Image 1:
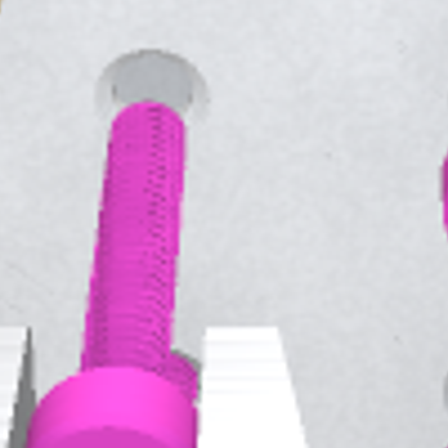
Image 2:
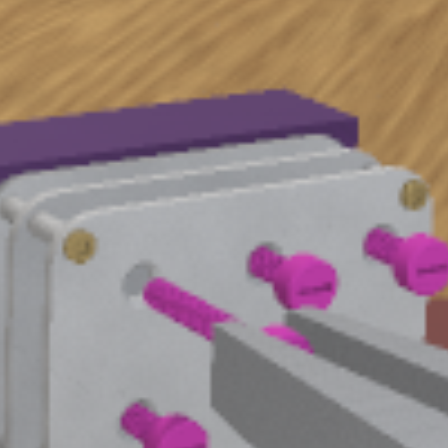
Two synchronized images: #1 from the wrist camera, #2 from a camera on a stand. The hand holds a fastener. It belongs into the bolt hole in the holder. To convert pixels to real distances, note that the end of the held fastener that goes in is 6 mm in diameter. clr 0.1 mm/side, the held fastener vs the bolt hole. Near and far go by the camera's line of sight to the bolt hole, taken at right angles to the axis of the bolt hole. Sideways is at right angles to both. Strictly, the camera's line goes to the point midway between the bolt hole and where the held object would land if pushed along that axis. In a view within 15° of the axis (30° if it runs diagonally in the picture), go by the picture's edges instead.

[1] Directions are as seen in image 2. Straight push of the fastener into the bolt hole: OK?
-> Yes. It's lined up and straight, so push it straight in.
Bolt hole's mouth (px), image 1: (151, 100)
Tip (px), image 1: (148, 133)
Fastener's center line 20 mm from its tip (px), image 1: (133, 280)
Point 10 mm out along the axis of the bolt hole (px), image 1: (144, 167)
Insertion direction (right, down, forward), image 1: [0.00, -0.44, 0.90]
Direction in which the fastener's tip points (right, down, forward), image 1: [0.00, -0.44, 0.90]
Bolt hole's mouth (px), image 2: (142, 284)
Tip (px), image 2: (155, 292)
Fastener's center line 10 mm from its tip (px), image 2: (184, 308)
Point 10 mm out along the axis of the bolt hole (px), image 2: (170, 300)
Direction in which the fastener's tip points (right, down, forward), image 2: [-0.51, -0.28, 0.81]
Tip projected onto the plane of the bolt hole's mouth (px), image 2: (142, 284)
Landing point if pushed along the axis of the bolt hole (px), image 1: (151, 100)
